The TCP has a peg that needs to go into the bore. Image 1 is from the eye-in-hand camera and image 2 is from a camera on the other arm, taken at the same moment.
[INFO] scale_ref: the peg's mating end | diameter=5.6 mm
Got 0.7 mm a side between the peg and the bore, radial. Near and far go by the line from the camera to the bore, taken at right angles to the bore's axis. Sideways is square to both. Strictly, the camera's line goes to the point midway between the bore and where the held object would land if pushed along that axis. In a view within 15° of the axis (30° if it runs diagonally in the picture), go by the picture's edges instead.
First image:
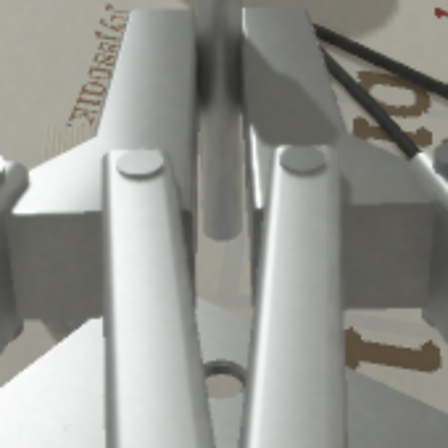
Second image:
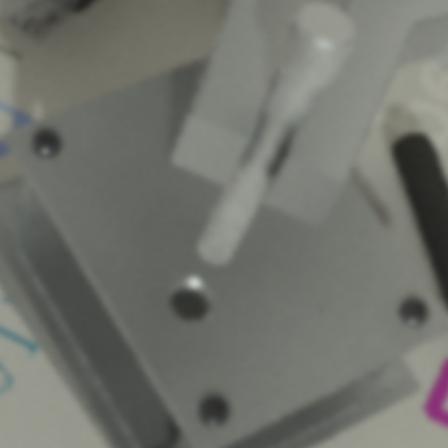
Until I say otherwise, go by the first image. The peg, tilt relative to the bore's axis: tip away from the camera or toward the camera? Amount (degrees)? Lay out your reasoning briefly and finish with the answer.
If it were straight, the peg would be seen about 55° from end-on
It's seen about 47° from end-on
Its rear end leans 55 - 47 = 8° toward the camera, so its tip points away from the camera
So: away, 8°
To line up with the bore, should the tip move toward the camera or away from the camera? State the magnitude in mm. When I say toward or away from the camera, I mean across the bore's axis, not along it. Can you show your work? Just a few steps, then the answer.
The first image: tip at [222, 227], bore at [220, 379]
The second image: tip at [215, 249], bore at [191, 300]
Let g be the gap along the axis, d the offset away from the first image's camera, and s the offset to the right in the first image
s ≈ 0.8 mm
In the first image it looks 20.6 mm out along the axis: 0.74 g + 0.67 d = 20.6
In the second image it looks 8.8 mm out along the axis: 0.51 g - 0.86 d - 0.07 s = 8.8
Solving: g = 24.2 mm, d = 4.0 mm
So: toward, 4.0 mm
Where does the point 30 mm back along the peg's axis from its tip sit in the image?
[219, 51]
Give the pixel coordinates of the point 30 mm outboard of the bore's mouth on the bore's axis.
[216, 210]
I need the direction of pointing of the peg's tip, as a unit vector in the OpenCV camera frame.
[-0.02, 0.82, 0.58]
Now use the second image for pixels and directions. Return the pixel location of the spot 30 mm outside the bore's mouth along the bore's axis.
[237, 212]
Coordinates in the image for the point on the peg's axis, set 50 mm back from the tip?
[324, 28]
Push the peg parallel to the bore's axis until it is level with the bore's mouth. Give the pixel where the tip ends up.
[178, 317]
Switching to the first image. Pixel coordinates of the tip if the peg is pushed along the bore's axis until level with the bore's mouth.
[225, 360]
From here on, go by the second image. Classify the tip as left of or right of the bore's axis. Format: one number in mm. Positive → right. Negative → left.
-0.5
